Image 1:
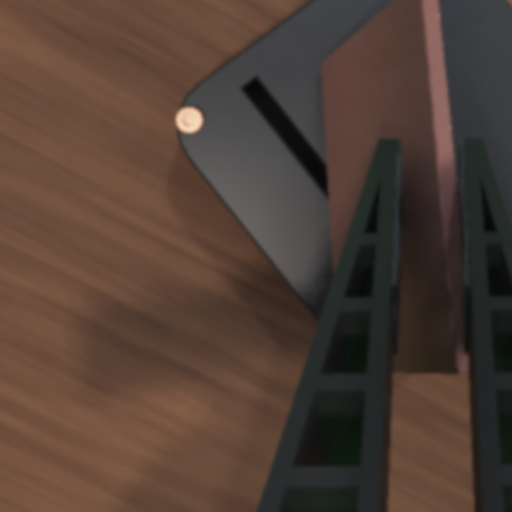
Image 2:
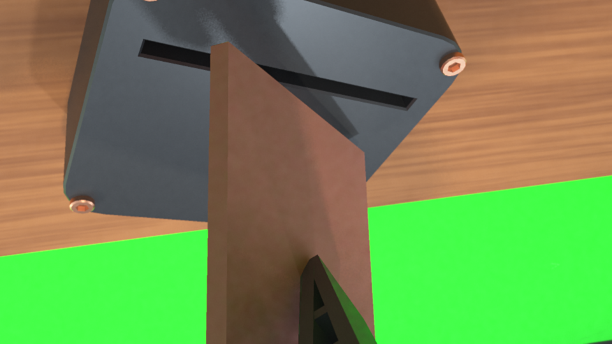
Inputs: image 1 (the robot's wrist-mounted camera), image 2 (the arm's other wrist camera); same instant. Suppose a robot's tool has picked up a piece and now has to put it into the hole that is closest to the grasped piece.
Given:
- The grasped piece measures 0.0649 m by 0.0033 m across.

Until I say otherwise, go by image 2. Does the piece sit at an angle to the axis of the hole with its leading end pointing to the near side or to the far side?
near side
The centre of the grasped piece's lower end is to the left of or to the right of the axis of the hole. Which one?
right
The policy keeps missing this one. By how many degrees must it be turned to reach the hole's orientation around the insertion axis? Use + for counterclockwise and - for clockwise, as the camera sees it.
37°
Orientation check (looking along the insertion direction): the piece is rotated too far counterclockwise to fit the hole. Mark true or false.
False
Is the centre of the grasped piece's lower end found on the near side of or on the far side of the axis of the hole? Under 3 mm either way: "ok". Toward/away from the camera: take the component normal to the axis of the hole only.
ok
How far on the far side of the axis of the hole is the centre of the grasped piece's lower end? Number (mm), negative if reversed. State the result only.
-2
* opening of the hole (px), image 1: (339, 197)
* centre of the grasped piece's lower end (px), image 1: (336, 209)
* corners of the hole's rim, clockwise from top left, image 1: (242, 88), (256, 78), (432, 304), (420, 314)
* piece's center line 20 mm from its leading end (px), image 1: (374, 193)
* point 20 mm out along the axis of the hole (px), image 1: (347, 206)
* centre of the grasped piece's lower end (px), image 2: (305, 111)
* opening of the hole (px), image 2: (292, 79)
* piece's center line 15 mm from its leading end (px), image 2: (307, 181)
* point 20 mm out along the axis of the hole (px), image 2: (310, 150)
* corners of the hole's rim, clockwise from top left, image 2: (145, 41), (414, 99), (406, 109), (140, 55)
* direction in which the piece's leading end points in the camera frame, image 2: [-0.03, -0.96, 0.27]
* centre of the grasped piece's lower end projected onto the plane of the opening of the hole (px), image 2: (295, 73)
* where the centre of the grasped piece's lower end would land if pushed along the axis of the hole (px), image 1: (332, 204)
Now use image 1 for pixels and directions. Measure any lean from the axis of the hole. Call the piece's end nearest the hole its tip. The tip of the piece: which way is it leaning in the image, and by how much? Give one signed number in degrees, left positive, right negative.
17°
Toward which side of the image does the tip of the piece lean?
Left
